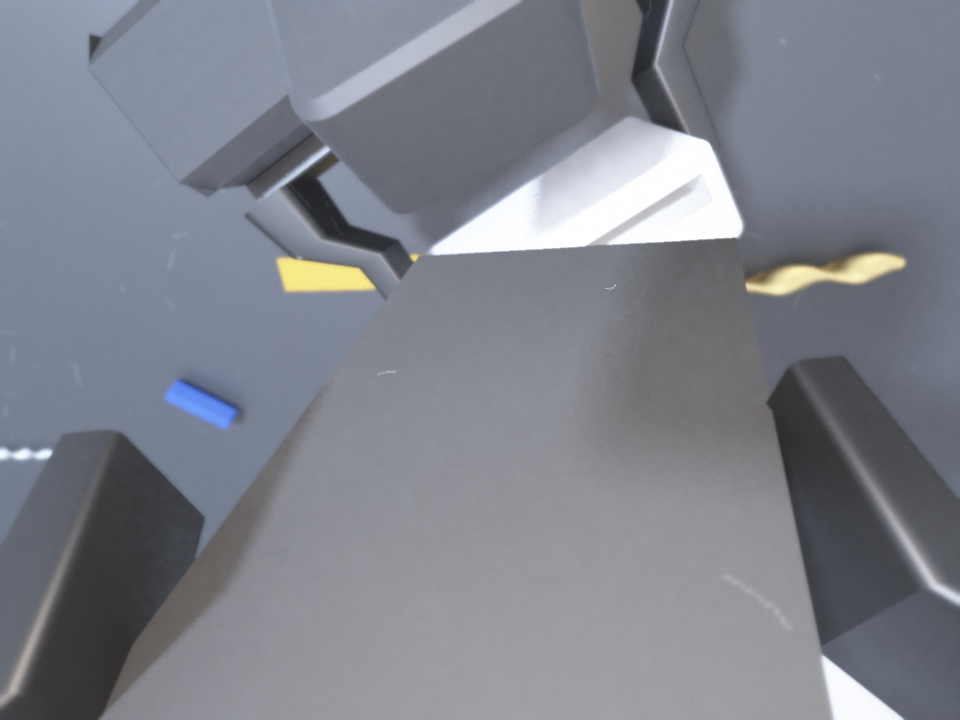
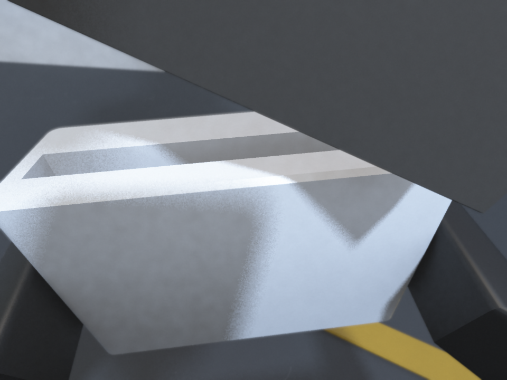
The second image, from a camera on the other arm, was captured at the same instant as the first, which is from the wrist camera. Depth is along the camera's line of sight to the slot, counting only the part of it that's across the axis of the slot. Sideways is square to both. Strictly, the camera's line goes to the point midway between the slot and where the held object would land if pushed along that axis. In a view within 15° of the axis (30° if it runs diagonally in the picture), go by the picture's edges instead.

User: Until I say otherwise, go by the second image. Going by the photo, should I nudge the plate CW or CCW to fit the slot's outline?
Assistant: Nudge it 23° CCW.
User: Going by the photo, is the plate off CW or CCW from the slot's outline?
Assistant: It's off 23° CW.
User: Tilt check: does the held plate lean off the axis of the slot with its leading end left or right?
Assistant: Left
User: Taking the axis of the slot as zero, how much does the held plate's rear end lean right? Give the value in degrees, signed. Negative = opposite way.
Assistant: 21
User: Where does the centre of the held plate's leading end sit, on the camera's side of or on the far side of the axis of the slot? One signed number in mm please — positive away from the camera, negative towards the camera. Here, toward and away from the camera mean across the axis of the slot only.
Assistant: -8.3
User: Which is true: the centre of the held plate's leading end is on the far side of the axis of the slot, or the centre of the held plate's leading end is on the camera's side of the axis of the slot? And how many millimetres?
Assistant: Camera's side, 8.3 mm
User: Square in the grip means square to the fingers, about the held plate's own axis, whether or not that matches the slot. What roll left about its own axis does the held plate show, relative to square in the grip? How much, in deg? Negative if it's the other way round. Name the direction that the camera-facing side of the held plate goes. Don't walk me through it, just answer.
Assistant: -8
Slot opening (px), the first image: [579, 266]
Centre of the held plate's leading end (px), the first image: [564, 262]
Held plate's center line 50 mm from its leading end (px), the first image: [511, 439]
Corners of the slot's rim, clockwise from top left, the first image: [456, 325], [701, 172], [714, 201], [473, 347]
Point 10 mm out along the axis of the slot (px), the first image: [590, 282]
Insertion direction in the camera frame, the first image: [-0.06, -0.49, 0.87]
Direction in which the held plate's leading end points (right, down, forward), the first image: [0.26, -0.61, 0.75]
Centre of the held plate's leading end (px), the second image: [230, 89]
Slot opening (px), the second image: [222, 149]
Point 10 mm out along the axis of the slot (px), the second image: [214, 91]
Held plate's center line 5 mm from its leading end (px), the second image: [242, 46]
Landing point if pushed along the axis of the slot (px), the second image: [238, 175]
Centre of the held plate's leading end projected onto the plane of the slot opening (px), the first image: [553, 242]
